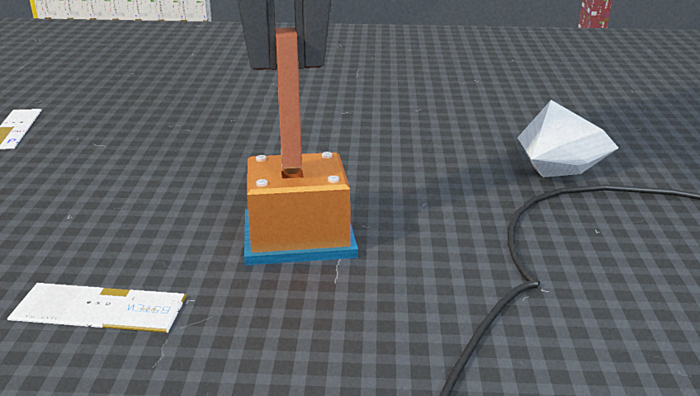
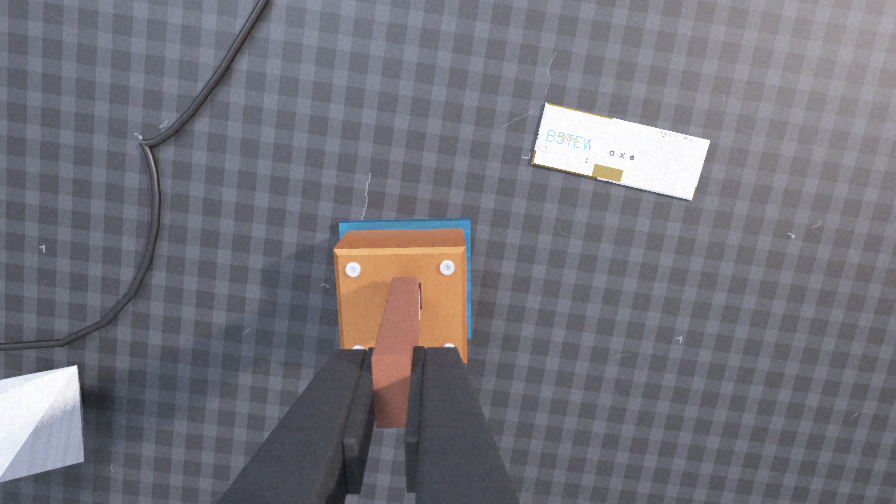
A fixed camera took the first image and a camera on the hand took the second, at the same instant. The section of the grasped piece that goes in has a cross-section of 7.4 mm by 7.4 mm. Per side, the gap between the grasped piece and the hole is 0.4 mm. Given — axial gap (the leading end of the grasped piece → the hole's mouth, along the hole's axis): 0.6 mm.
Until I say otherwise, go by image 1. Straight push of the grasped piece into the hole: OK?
Yes. It's lined up and straight, so guide it straight in.
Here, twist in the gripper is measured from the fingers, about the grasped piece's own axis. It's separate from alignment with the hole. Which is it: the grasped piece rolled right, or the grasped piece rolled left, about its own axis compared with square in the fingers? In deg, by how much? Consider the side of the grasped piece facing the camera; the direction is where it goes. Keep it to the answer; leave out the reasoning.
0 degrees
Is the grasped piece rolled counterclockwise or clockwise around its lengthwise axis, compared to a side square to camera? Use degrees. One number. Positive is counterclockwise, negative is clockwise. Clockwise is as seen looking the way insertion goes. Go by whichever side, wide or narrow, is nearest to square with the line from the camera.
2
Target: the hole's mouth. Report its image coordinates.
[292, 174]
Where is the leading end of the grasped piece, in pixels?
[292, 172]
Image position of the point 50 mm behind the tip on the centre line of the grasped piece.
[286, 40]
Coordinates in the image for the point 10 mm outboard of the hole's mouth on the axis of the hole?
[291, 149]
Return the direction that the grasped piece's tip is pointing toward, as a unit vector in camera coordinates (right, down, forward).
[0.01, 0.91, 0.41]
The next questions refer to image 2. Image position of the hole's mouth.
[407, 296]
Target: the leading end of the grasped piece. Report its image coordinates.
[407, 297]
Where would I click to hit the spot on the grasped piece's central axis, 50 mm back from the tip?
[393, 384]
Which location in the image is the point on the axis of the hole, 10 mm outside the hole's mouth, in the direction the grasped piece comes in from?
[405, 309]
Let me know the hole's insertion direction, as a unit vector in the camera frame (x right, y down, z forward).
[-0.02, -0.26, 0.97]
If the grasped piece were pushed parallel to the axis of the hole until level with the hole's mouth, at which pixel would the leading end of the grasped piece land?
[407, 296]
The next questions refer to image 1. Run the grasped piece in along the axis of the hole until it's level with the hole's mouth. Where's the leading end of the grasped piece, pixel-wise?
[292, 174]
